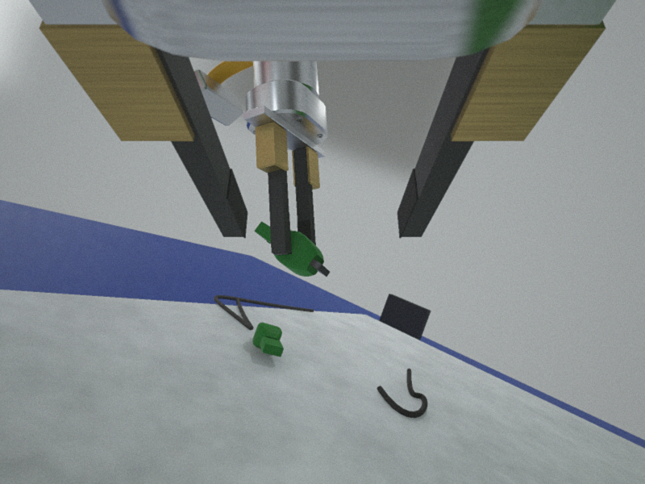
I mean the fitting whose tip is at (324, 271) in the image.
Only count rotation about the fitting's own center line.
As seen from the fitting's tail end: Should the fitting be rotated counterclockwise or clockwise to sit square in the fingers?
Clockwise
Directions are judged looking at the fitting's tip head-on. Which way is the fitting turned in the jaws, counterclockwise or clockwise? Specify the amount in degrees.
Clockwise, 15°
